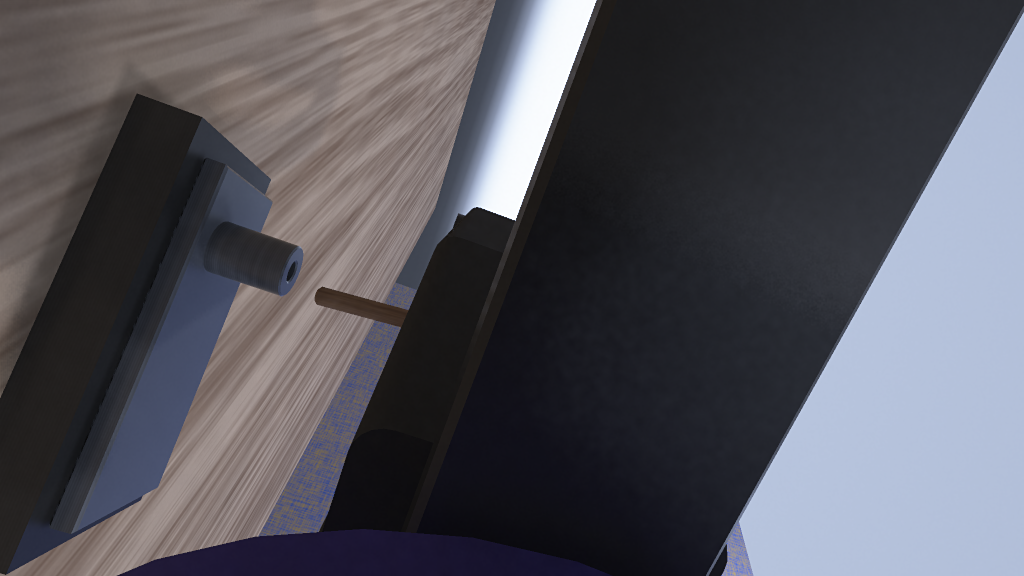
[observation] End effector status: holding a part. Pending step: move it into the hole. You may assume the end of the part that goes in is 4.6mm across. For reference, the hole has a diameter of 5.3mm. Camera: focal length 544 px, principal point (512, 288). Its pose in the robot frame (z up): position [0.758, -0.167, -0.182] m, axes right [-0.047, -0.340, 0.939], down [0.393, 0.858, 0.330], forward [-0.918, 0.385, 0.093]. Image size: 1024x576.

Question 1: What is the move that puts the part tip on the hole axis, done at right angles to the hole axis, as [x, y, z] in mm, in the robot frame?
[-3.0, -2.2, 0.0]
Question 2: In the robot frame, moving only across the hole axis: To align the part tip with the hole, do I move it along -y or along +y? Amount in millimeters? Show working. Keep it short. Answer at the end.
Move toward the bottom of the picture ≈ -3.4 mm, along [0.49, 0.87, 0.00]
Move to the far side ≈ 1.6 mm, along [-0.87, 0.49, 0.00]
y: -3.4 × 0.87 + 1.6 × 0.49 = -2.2 mm
Final answer: 2.2 mm -y
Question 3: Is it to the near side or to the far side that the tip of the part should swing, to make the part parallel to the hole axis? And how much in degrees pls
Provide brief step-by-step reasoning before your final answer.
If it were straight, the part would be seen about 77° from end-on
It's seen about 74° from end-on
Its back end leans 77 - 74 = 3° to the near side, so its tip points to the far side
Final answer: 3° to the near side
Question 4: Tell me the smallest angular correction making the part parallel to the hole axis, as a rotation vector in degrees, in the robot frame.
[-4, -1, 0]
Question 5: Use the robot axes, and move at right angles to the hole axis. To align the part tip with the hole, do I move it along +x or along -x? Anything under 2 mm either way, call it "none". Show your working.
Move toward the bottom of the picture ≈ -3.4 mm, along [0.49, 0.87, 0.00]
Move to the far side ≈ 1.6 mm, along [-0.87, 0.49, 0.00]
x: -3.4 × 0.49 + 1.6 × -0.87 = -3.1 mm
Final answer: -x
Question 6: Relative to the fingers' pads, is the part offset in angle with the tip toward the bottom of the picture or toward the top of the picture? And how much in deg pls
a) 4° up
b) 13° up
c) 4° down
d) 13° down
c
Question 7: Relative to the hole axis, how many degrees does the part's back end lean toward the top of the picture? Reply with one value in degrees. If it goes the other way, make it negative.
4
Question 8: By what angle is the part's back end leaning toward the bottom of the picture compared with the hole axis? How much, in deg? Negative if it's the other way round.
-4
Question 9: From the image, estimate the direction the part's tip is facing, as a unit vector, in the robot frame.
[-0.01, 0.08, -1.00]
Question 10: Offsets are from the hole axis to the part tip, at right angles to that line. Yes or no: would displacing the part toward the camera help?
No
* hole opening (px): (292, 271)
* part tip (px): (317, 294)
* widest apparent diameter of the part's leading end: 13 px
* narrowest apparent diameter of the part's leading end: 4 px
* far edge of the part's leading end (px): (318, 295)
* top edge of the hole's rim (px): (296, 261)
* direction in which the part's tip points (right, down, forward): [-0.96, -0.27, -0.05]
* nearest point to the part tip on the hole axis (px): (323, 282)
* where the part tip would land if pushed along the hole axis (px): (285, 284)
